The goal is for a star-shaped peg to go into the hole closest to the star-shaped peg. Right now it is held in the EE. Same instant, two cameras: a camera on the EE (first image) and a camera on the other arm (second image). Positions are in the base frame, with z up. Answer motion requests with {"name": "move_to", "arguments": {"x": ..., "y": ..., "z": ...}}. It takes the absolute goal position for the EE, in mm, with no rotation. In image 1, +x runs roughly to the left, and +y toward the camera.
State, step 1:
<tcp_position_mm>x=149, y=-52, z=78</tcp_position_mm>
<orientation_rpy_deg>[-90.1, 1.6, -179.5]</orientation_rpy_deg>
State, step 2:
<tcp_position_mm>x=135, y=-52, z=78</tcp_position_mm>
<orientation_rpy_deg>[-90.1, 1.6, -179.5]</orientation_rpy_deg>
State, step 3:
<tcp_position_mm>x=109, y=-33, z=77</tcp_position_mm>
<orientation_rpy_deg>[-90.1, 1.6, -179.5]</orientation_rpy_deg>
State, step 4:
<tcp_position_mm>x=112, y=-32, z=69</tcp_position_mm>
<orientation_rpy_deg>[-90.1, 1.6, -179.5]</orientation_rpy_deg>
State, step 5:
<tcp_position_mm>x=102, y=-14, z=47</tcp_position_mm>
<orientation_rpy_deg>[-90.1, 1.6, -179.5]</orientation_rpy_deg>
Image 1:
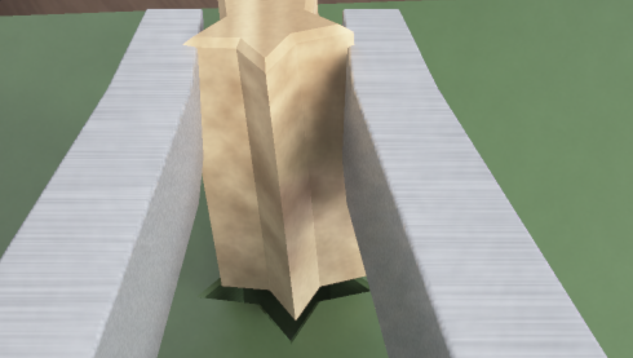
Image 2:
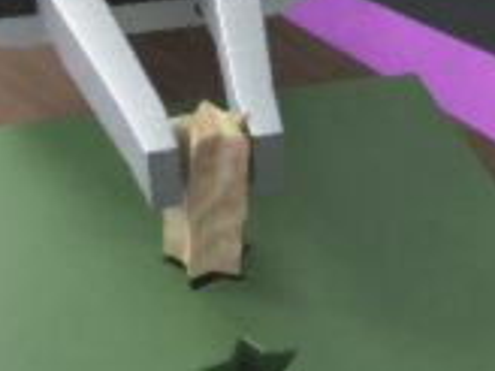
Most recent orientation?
[-90.1, 1.6, -179.5]
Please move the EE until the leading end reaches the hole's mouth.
{"name": "move_to", "arguments": {"x": 103, "y": -14, "z": 46}}
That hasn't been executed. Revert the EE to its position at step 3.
{"name": "move_to", "arguments": {"x": 109, "y": -33, "z": 77}}
